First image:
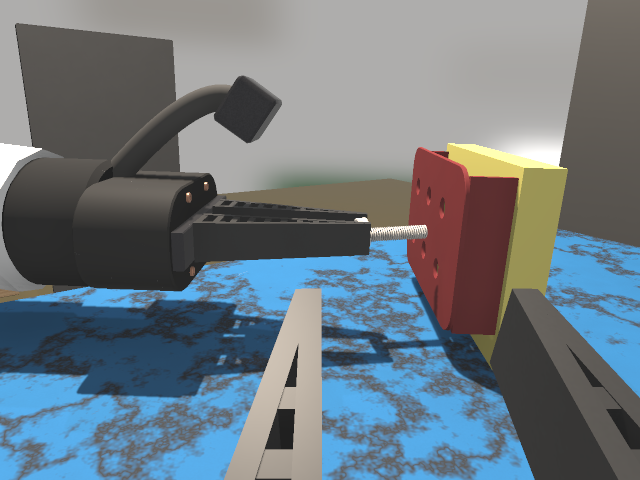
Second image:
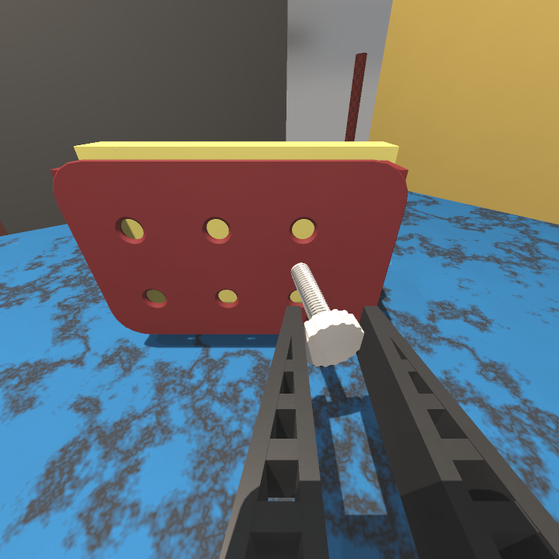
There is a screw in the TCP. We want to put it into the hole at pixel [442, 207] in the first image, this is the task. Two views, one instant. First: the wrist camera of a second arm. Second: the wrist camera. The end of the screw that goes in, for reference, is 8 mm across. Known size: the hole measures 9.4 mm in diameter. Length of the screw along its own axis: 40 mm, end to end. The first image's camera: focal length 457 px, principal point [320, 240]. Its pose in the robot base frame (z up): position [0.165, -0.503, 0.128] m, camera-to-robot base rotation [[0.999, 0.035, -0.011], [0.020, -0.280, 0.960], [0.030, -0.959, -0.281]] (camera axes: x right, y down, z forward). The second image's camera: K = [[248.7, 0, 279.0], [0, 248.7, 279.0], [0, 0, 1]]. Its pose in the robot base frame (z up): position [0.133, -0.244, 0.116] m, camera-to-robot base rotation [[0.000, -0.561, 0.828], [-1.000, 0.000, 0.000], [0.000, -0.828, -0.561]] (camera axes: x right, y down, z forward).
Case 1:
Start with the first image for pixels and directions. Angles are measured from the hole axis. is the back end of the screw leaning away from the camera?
no
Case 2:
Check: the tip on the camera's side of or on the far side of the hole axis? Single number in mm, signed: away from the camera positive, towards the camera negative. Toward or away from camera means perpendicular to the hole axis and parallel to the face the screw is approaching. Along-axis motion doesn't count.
5
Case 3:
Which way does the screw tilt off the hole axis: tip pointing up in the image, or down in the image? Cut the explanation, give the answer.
Up
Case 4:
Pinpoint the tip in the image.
[425, 231]
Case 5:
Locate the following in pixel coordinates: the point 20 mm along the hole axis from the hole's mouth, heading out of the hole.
[406, 206]
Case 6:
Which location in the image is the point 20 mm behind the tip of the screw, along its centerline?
[391, 233]
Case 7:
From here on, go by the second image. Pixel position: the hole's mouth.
[303, 230]
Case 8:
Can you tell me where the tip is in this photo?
[299, 270]
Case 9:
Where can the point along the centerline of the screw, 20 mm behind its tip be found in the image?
[313, 301]
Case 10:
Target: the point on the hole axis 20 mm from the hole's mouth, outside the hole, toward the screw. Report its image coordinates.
[308, 254]
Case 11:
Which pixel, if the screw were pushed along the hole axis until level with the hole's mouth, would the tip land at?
[298, 261]
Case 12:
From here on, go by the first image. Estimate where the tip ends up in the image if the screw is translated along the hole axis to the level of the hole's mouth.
[438, 232]
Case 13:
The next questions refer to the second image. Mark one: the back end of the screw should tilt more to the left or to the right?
left
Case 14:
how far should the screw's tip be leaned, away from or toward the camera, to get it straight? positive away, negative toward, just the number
+4°
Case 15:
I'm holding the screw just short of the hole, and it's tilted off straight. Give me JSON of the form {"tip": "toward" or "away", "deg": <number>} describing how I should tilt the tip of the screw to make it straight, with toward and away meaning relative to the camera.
{"tip": "away", "deg": 4}
